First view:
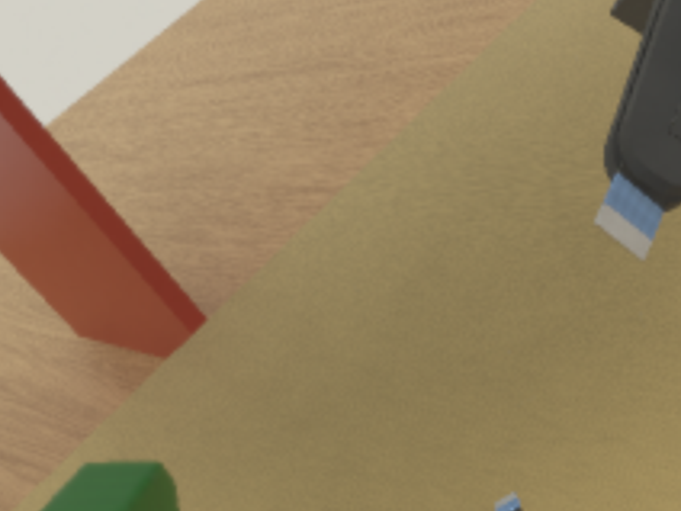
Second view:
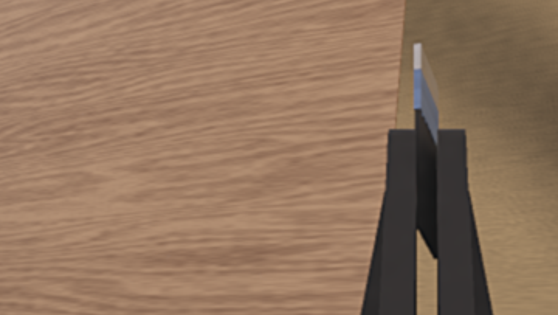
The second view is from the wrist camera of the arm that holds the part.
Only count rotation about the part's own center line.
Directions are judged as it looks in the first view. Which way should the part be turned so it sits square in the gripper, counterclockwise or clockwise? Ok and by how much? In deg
Counterclockwise, 13.5°
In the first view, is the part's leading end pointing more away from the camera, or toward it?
Toward
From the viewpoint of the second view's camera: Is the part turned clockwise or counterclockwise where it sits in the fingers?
Counterclockwise
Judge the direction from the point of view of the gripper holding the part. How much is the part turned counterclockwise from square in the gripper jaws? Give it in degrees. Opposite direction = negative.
13.5
